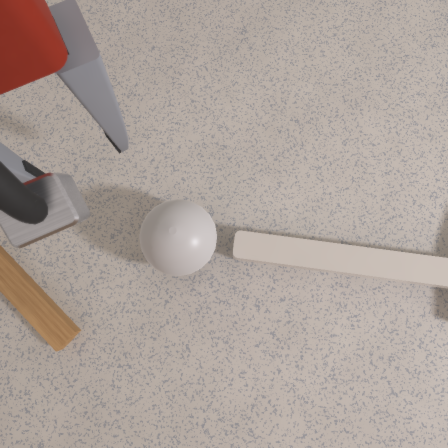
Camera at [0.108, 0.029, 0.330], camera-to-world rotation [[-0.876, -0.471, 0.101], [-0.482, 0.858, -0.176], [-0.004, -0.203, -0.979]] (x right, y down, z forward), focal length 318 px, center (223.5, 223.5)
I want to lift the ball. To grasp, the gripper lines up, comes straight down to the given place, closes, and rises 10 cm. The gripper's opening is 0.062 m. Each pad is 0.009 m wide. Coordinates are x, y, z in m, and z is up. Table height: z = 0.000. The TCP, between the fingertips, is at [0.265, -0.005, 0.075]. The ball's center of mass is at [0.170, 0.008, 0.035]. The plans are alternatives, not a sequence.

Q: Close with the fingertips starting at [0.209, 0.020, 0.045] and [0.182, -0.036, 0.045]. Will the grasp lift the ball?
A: No.

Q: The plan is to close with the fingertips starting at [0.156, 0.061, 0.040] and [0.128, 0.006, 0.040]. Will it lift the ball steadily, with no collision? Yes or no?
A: No
